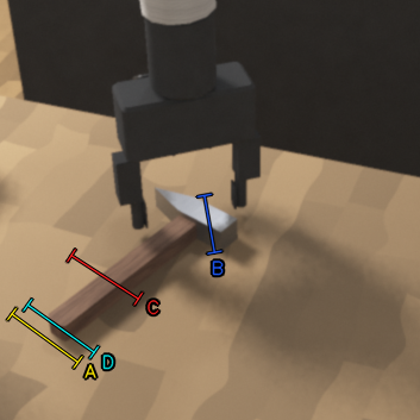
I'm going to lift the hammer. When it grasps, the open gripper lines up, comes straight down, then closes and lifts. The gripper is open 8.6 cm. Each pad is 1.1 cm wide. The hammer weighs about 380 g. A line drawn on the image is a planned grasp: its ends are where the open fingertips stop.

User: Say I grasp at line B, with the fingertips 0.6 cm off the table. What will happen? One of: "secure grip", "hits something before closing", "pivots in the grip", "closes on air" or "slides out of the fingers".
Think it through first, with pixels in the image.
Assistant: Open fingertips: (204, 195) and (214, 252)
Way in: clear.
The fingers overlap it by 1.8 cm from their tips.
Width at the pads: 3.8 cm
Once gripped, the pads press on it about 10° from head-on.
Weight: about 380 g
Center of mass: (191, 225), 1.8 cm horizontally from the middle of where it's gripped
The pads can hold that.
Answer: secure grip
